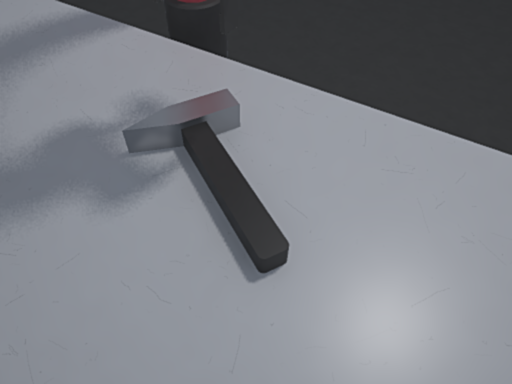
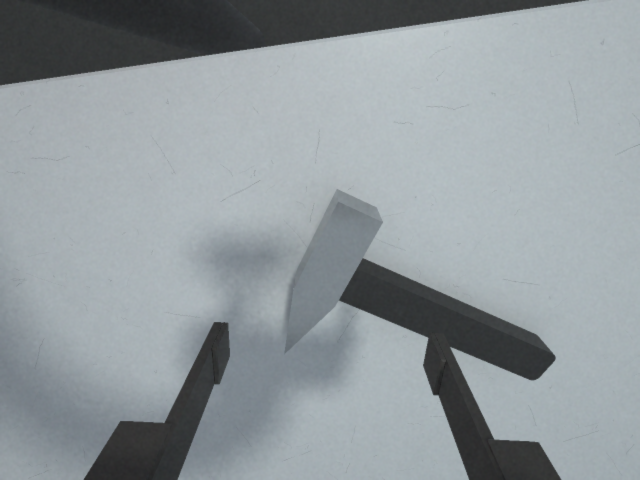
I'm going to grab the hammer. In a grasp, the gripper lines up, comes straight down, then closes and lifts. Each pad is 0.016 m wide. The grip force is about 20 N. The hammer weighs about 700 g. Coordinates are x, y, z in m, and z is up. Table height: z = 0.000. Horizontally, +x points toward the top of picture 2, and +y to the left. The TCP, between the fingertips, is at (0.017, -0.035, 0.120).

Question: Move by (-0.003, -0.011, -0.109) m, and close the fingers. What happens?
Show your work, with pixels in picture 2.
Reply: Open fingertips: (286, 239) and (399, 244)
Their height above the table: 0.011 m
Way in: clear.
The fingers overlap it by 0.019 m from their tips.
Width at the pads: 0.038 m
Once gripped, the pads press on it about 15° from head-on.
Weight: about 700 g
Center of mass: (337, 269), 0.019 m horizontally from the middle of where it's gripped
That's more twist than the pads can resist.
Answer: It swings in the fingers, since they grip too far from its center of mass.

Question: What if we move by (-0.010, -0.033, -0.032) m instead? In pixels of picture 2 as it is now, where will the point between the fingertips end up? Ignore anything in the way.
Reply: (396, 319)

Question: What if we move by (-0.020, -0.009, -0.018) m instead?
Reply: (346, 353)

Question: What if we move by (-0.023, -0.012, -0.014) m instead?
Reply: (353, 365)

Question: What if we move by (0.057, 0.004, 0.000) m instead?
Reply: (316, 201)

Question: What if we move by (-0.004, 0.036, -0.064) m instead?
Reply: (262, 275)

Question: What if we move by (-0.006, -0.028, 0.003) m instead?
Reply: (399, 361)

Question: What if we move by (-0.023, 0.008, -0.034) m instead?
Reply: (310, 337)

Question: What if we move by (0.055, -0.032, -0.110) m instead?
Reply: (380, 153)
